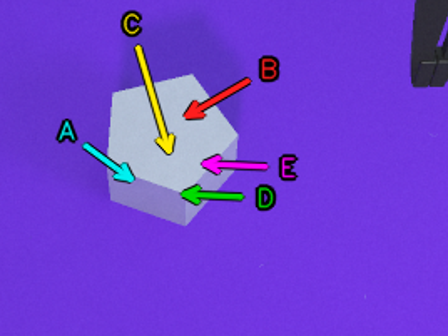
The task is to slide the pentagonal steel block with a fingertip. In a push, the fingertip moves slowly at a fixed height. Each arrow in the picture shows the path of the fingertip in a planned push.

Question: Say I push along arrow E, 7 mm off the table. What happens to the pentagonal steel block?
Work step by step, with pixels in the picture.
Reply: The push goes from (265, 166) to (205, 163).
In the picture, it goes mostly left.
The center of mass is at (167, 149). Projected to the push's height, it's at (167, 161).
The push's line passes through the center of mass.
Pushing left, through the center of mass, slides it with almost no turn.
Answer: It slides along with almost no turn.
